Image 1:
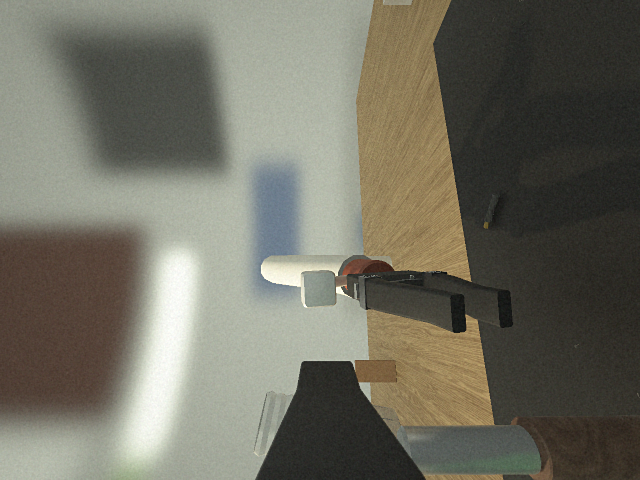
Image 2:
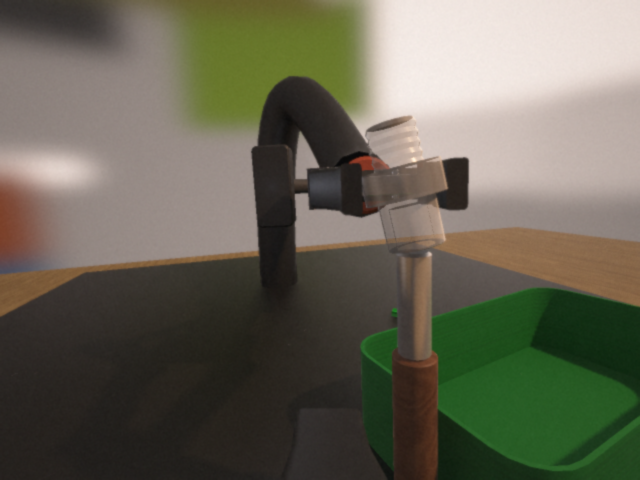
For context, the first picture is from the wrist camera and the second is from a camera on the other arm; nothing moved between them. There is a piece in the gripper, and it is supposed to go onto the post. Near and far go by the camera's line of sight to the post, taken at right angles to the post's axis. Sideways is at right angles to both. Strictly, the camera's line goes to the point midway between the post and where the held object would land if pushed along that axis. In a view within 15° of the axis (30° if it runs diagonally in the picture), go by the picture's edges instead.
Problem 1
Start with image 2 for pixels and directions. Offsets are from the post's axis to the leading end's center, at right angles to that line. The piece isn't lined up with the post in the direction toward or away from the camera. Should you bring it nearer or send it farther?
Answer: Farther
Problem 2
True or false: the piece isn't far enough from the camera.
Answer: True
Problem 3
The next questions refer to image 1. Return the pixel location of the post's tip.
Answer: [401, 449]
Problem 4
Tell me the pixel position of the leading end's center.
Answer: [391, 443]
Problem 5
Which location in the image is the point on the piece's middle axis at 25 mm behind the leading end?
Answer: [332, 433]
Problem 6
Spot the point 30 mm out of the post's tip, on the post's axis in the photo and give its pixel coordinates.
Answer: [327, 449]
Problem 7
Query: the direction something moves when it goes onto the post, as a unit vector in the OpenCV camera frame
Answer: [1.00, 0.00, 0.01]
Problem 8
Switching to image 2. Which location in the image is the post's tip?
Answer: [413, 251]
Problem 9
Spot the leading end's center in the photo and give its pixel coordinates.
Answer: [416, 245]
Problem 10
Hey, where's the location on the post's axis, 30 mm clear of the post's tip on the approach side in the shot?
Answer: [413, 186]
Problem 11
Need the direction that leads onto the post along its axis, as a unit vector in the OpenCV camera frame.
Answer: [0.05, 0.99, 0.15]
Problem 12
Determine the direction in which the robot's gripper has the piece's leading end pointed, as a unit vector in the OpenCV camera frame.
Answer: [0.25, 0.96, 0.11]
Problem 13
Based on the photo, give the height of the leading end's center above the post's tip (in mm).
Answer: 3.3
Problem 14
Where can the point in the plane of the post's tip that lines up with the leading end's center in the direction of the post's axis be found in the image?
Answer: [416, 252]
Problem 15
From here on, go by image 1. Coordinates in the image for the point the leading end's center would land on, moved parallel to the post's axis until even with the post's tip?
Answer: [398, 443]
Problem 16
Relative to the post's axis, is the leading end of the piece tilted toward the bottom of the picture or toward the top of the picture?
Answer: Down
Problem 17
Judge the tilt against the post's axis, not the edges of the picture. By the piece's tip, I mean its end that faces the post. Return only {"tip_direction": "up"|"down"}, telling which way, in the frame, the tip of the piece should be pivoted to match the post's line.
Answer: {"tip_direction": "up"}
